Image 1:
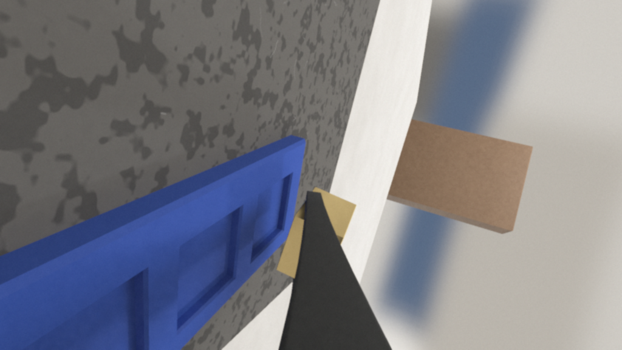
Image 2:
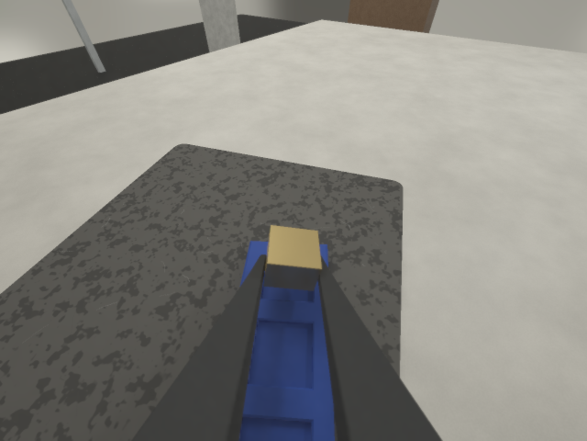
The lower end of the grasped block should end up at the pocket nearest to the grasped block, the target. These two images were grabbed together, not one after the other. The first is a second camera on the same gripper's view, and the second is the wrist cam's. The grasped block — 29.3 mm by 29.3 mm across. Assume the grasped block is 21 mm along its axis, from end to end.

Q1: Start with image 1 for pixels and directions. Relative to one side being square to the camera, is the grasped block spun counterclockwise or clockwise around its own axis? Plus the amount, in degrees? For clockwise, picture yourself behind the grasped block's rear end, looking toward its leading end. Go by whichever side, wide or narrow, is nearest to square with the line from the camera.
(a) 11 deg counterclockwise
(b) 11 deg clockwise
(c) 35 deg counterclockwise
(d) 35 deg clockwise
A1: c
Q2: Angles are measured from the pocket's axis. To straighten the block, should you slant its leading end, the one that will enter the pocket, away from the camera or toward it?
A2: away
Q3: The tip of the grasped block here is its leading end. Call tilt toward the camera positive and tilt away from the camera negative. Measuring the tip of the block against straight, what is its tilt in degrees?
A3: +10°
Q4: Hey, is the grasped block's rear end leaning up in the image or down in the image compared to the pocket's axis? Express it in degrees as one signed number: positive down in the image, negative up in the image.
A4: 5
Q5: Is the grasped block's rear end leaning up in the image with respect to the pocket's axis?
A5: No
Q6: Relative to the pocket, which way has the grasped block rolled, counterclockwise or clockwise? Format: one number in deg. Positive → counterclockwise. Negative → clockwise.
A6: 3
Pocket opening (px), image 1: [272, 215]
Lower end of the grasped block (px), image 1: [296, 226]
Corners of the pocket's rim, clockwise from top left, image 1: [259, 195], [292, 173], [283, 230], [251, 261]
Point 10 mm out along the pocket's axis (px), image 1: [292, 222]
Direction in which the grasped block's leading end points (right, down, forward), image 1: [-0.91, -0.39, 0.14]
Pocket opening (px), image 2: [288, 276]
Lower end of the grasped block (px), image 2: [288, 268]
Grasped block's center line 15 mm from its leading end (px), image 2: [292, 252]
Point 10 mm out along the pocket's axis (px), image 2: [288, 268]
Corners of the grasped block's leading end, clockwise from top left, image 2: [267, 248], [310, 253], [313, 291], [263, 286]
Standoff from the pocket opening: 12.9 mm
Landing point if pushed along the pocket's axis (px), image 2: [289, 279]
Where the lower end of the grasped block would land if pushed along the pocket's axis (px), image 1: [271, 217]
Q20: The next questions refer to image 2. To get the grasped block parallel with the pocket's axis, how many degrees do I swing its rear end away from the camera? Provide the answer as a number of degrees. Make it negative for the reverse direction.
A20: -5
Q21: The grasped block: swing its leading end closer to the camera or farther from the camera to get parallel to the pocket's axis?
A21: Farther
